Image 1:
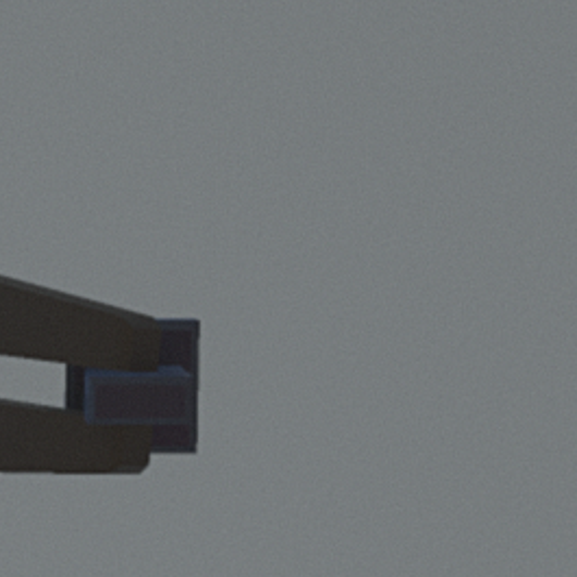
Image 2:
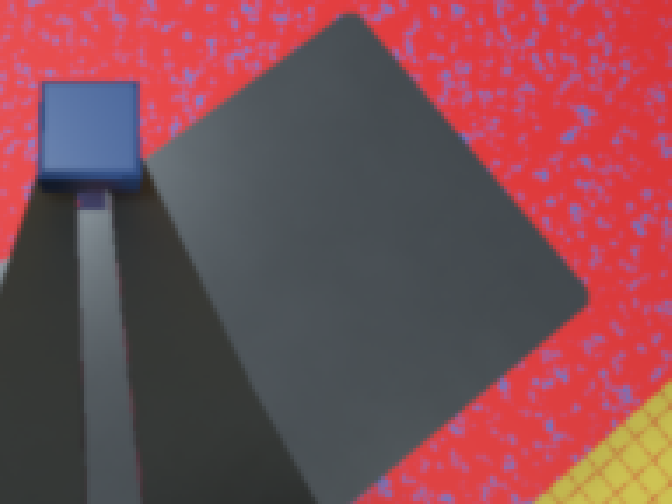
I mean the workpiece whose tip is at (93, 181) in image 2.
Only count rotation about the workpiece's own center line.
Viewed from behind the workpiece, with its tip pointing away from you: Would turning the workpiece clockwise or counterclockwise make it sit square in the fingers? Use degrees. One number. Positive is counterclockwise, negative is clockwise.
+4

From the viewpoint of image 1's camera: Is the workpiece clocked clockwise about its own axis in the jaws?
no

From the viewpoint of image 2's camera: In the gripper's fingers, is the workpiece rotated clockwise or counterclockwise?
clockwise
